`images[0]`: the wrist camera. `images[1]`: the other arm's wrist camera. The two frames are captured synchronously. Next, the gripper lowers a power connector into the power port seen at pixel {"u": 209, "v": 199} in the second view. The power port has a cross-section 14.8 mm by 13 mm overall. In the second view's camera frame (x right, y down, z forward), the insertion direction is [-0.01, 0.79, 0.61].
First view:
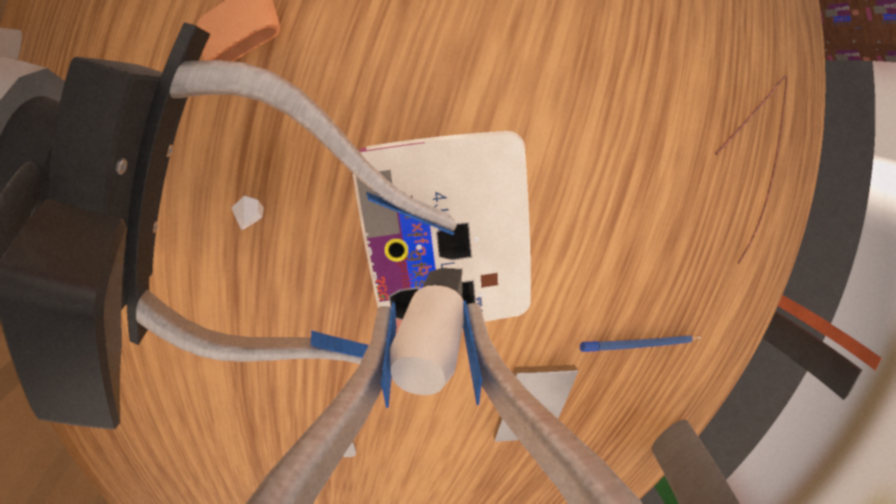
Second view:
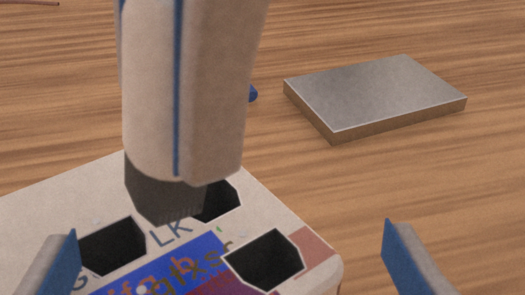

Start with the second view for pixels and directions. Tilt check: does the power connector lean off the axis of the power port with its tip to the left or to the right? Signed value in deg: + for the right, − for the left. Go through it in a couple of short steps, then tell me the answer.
Tip at (167, 197)
10 mm back along its center line: (170, 167)
If it were straight, that would be at (162, 161)
The difference has a component of 8.3 px to the right
At about 5.16 px/mm, that's 8.3 / 5.16 = 1.6 mm
Its rear end leans asin(1.6 / 10) = 9° that way, so its tip points to the left
Answer: -9

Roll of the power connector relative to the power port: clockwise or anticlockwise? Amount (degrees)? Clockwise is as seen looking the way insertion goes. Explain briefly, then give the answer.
Across its tip, its midline runs from (134, 207) to (198, 188)
Matched to the power port, that would run from (136, 210) to (196, 185)
So it's rolled about 7° clockwise
Answer: clockwise, 7°

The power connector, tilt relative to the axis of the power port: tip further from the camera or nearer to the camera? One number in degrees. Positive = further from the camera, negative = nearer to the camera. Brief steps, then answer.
If it were straight, the power connector would be seen about 47° from end-on
It's seen about 36° from end-on
Its rear end leans 47 - 36 = 11° nearer to the camera, so its tip points further from the camera
Answer: 11

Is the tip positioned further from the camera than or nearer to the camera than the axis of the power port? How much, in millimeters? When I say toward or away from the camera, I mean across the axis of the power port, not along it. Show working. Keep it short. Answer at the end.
The second view: tip at (167, 197), power port at (209, 199)
The first view: tip at (445, 284), power port at (460, 297)
Let g be the gap along the axis, d the offset away from the second view's camera, and s the offset to the right in the second view
s ≈ -9.3 mm
In the second view it looks 1.2 mm out along the axis: 0.72 g + 0.69 d + 0.04 s = 1.2
In the first view it looks -3.8 mm across the axis (right is positive): 0.81 d - 0.59 s = -3.8
Solving: g = 13.2 mm, d = -11.5 mm
Answer: nearer, 11.5 mm
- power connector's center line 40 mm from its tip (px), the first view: (424, 352)
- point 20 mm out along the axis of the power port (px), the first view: (467, 320)
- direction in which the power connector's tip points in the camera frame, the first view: [0.14, -0.39, 0.91]
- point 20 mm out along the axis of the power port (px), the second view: (204, 135)
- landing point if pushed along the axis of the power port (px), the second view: (173, 238)
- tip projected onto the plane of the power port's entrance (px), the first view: (442, 271)
